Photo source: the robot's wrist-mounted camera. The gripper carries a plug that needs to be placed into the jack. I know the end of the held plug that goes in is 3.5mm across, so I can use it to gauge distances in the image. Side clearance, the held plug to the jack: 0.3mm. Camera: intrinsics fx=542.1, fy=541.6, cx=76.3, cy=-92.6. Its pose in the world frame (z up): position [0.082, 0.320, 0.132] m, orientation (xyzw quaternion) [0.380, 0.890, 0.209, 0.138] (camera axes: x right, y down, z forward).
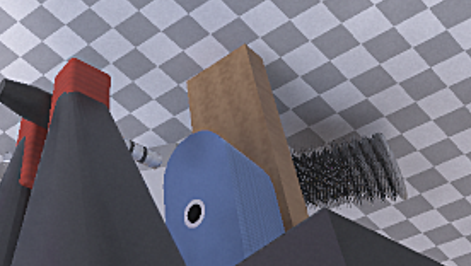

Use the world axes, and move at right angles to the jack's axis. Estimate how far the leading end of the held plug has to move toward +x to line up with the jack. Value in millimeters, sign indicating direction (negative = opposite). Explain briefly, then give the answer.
Move toward the bottom of the picture ≈ 4.4 mm, along [0.73, 0.00, 0.68]
Move away from the viewer ≈ -4.7 mm, along [0.68, 0.00, -0.73]
x: 4.4 × 0.73 + -4.7 × 0.68 = 0.0 mm
Answer: 0.0
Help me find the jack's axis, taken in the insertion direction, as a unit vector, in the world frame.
[0.00, 1.00, 0.00]
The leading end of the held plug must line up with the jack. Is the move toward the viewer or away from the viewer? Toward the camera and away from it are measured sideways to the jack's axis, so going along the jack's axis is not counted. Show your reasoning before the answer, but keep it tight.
Leading end at (158, 162), jack at (194, 213)
Gap along the axis ≈ 11.1 mm
Pushed straight in, it lands at (191, 186)
Its miss has a component of 15.1 px away from the viewer
Scale that way ≈ 3.22 px/mm
Offset = 15.1 / 3.22 = 4.7 mm
Answer: toward
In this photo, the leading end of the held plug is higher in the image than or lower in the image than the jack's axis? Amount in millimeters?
4.4 mm higher
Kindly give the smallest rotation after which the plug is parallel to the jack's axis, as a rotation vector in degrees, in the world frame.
[2, 0, -11]
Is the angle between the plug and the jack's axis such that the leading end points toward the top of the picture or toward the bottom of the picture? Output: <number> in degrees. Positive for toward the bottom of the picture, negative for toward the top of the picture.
-9
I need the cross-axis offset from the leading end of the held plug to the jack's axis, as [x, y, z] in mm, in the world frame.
[0.0, 0.0, 6.5]
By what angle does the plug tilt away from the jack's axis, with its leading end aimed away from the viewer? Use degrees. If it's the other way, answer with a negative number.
-6
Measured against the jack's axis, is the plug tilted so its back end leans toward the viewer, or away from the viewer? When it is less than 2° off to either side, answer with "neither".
away
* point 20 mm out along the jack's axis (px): (130, 168)
